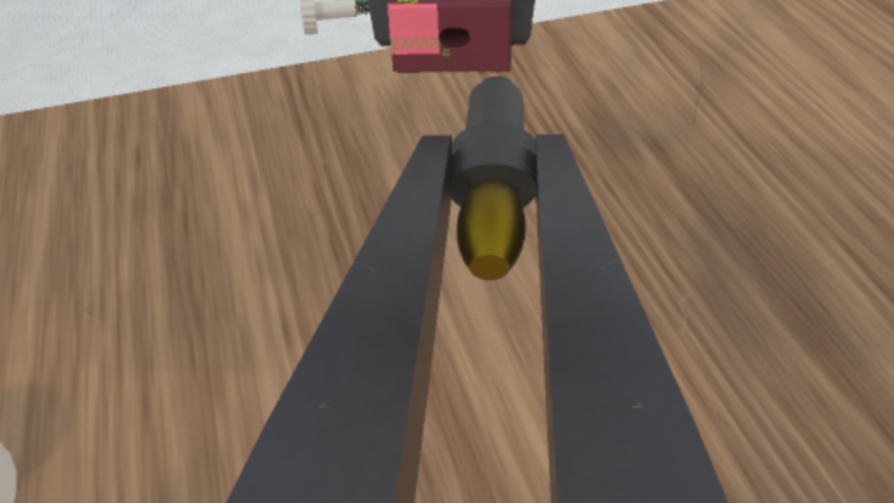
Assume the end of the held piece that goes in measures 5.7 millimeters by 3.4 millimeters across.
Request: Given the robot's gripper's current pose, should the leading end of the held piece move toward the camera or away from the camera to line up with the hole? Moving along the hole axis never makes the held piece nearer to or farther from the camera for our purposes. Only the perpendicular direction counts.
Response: Toward
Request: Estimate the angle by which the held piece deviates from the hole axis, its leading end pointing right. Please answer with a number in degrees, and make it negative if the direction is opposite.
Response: 0
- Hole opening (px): (454, 38)
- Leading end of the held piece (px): (497, 81)
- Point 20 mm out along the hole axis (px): (448, 72)
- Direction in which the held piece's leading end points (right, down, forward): [0.01, -0.46, 0.89]
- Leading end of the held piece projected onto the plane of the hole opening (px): (498, 46)
